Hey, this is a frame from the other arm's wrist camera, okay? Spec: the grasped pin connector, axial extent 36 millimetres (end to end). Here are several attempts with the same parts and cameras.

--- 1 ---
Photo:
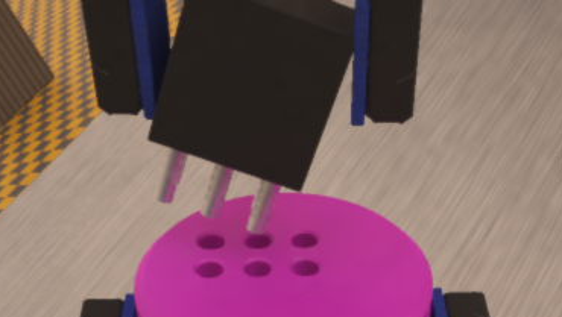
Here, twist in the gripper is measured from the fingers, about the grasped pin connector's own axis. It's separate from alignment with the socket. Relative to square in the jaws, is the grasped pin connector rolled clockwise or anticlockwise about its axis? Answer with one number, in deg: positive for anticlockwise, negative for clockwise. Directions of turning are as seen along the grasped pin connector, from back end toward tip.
+2

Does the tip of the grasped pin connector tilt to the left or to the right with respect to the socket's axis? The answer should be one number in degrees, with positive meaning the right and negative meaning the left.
-20

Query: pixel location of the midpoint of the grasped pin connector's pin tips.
(212, 204)

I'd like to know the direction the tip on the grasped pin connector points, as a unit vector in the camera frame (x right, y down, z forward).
[-0.32, 0.78, 0.54]

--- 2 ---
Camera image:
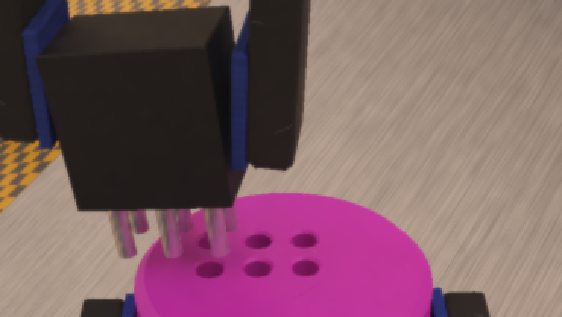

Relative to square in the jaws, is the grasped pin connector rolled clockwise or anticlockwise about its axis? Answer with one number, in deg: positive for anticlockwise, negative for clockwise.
-2

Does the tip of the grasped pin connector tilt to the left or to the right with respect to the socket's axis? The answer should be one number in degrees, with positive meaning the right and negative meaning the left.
+5

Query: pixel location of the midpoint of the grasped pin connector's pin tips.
(179, 240)

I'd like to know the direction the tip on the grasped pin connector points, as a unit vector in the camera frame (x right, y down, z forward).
[0.11, 0.78, 0.62]

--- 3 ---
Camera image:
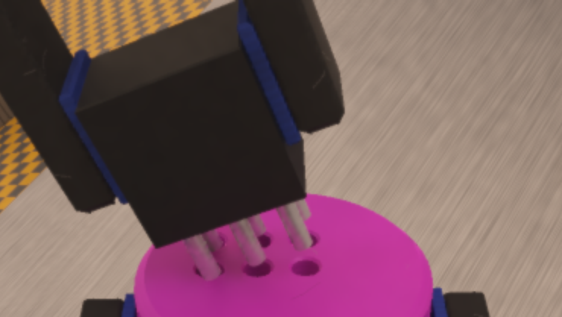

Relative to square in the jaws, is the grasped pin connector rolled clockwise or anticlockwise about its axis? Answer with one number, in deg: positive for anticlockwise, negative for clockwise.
0

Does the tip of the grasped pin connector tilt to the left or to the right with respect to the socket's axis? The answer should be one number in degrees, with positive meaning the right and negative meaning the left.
+21

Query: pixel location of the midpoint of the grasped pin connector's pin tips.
(257, 245)

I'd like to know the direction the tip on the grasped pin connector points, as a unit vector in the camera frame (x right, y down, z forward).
[0.36, 0.68, 0.63]
